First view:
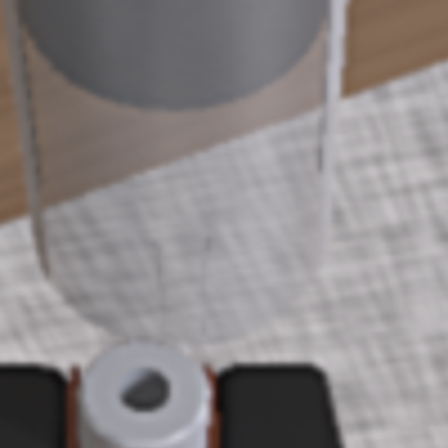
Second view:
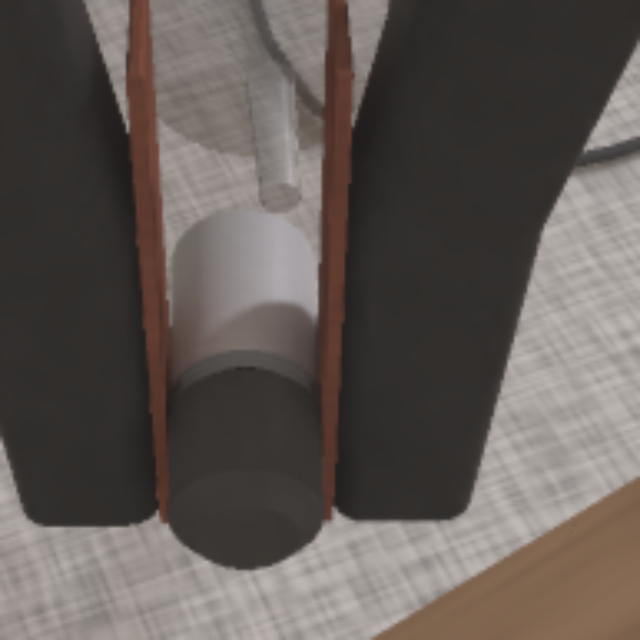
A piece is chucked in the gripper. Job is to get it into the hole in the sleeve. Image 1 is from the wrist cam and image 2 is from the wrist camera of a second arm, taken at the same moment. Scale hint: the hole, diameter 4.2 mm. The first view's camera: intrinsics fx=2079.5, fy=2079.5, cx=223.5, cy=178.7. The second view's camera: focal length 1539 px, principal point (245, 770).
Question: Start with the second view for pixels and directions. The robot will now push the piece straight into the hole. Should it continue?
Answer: No. Tilt the piece's rear end 2.8° to the right and 2.9° further from the camera, pivoting on its leading end. Shift the piece 2.9 mm to the left and 0.8 mm nearer to the camera. Then push it straight in.
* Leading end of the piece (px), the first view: (184, 330)
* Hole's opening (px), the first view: (144, 389)
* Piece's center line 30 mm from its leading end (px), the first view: (177, 84)
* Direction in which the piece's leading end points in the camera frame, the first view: [0.00, 0.59, 0.81]
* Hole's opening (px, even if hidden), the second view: (242, 261)
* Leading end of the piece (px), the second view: (281, 198)
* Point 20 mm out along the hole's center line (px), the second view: (239, 68)
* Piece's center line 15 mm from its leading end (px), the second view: (267, 51)
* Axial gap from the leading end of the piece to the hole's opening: 6.9 mm
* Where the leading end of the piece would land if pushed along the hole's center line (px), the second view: (283, 268)
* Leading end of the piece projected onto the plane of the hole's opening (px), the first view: (181, 381)
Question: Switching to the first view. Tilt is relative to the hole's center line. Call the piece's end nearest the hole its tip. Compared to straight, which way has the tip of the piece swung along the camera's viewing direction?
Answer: Away from the camera
